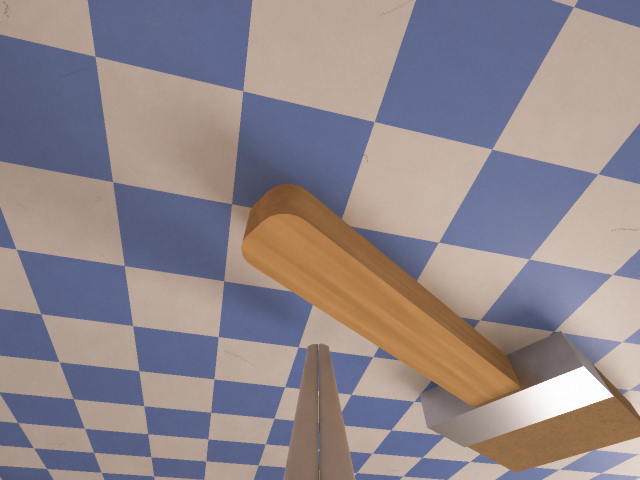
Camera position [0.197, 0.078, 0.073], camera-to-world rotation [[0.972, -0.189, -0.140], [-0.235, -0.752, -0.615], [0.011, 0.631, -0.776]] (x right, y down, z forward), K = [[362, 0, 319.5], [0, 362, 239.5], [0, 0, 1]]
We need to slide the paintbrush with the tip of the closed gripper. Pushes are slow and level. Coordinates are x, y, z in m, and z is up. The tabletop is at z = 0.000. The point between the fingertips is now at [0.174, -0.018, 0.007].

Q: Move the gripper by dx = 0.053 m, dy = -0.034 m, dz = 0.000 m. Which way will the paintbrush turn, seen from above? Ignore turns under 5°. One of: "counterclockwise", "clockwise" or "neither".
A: clockwise

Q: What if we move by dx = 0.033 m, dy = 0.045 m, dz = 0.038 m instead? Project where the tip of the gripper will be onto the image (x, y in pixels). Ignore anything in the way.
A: [471, 374]
